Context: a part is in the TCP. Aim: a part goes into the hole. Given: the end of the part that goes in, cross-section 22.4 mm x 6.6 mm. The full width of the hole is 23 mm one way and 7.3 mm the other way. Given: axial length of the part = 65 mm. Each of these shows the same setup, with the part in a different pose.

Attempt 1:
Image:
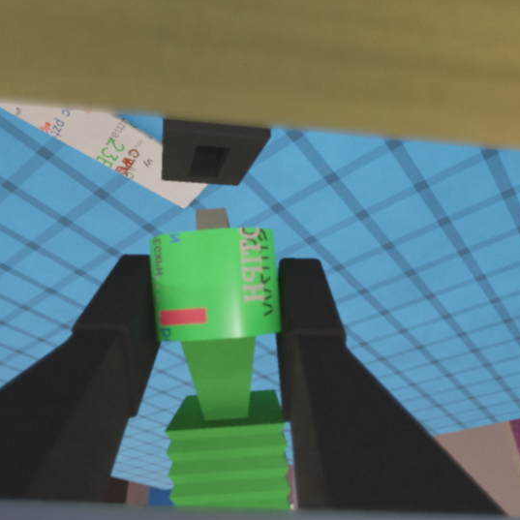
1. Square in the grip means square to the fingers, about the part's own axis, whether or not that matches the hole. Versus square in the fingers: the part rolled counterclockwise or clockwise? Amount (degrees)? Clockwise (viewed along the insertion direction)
0 deg
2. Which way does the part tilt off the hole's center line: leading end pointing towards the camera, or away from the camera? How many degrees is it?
1 deg towards
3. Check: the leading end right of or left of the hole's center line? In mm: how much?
1.8 mm right
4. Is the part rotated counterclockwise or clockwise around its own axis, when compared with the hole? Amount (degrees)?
11 deg counterclockwise
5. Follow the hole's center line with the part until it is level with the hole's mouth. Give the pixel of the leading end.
(215, 164)
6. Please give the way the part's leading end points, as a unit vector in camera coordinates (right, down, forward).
[-0.07, -1.00, -0.01]

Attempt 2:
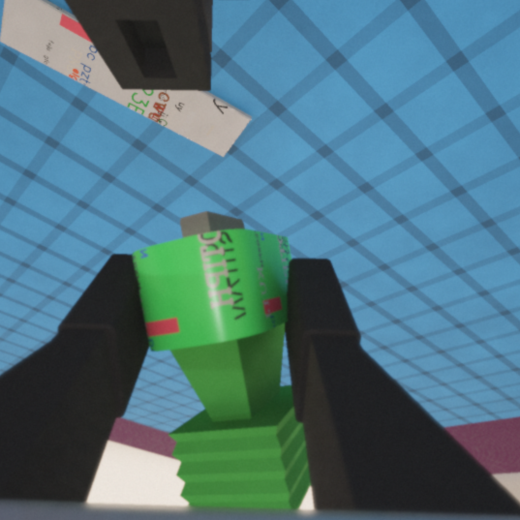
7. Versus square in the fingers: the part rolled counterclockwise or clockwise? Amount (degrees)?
20 deg counterclockwise
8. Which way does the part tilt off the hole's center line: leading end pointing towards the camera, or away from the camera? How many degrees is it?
3 deg away
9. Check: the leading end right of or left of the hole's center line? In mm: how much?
14.1 mm right
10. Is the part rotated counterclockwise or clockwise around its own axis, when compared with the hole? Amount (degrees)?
20 deg counterclockwise
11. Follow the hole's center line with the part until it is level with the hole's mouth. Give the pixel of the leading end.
(216, 88)
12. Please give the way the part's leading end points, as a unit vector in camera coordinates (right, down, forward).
[-0.18, -0.98, -0.02]

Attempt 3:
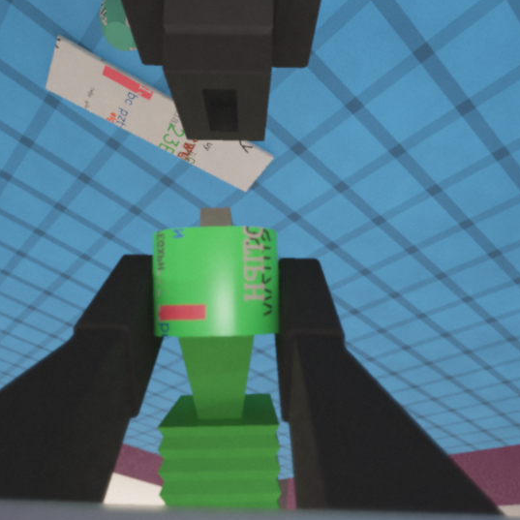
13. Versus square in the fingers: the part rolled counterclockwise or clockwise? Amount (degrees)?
0 deg
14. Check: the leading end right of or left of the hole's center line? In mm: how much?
0.3 mm left
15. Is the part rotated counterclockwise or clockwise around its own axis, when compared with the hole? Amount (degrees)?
0 deg
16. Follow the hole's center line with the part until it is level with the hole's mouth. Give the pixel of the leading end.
(220, 116)
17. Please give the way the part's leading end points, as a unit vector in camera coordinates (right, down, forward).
[-0.02, -1.00, 0.01]

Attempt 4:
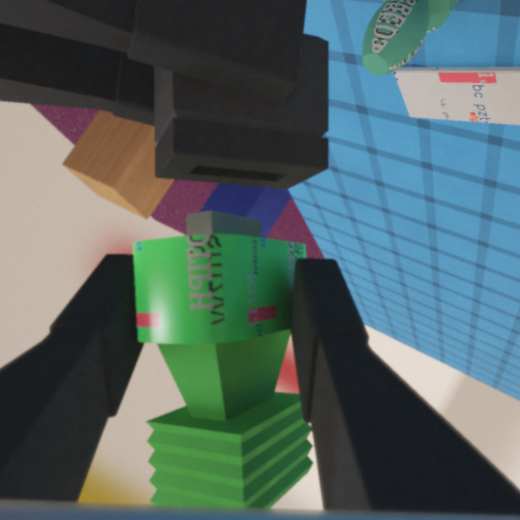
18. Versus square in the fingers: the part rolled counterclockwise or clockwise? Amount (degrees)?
30 deg counterclockwise
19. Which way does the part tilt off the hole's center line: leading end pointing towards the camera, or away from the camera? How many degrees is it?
2 deg towards
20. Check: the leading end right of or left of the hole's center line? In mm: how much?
3.1 mm left
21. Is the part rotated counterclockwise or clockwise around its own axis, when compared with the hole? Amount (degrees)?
39 deg clockwise
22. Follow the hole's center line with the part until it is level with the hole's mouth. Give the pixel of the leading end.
(226, 169)
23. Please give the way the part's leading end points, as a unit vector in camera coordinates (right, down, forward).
[-0.04, -1.00, -0.04]

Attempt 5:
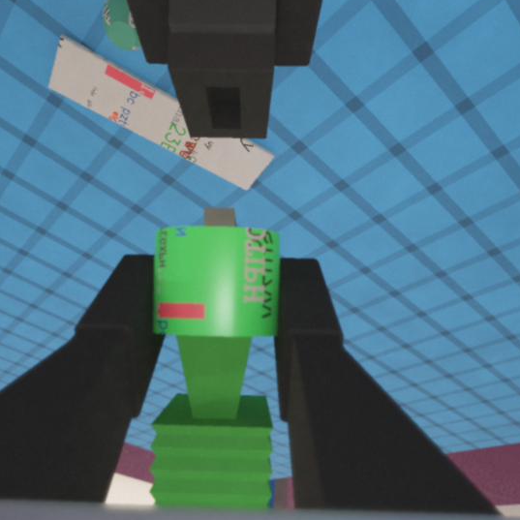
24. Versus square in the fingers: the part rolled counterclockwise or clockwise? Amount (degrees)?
0 deg
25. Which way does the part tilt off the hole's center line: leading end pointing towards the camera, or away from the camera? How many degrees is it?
0 deg
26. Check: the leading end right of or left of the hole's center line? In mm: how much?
0.0 mm
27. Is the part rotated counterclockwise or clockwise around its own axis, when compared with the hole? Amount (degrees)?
0 deg
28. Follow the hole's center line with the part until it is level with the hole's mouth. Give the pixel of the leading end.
(225, 110)
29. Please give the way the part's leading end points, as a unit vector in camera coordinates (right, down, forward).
[0.02, -1.00, 0.01]

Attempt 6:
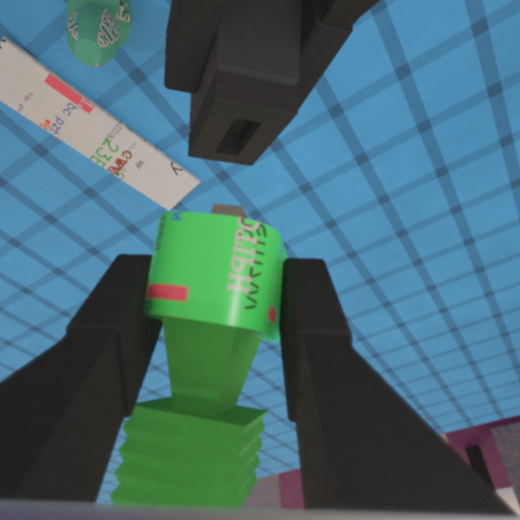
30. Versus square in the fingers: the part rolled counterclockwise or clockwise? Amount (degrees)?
10 deg counterclockwise
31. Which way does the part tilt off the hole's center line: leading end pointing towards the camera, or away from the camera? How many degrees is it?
1 deg away
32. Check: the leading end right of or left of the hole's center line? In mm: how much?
0.9 mm right
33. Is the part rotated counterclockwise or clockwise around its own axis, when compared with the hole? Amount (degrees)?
27 deg counterclockwise
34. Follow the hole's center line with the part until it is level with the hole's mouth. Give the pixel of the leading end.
(241, 108)
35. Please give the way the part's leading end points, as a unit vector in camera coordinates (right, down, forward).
[0.15, -0.98, 0.10]
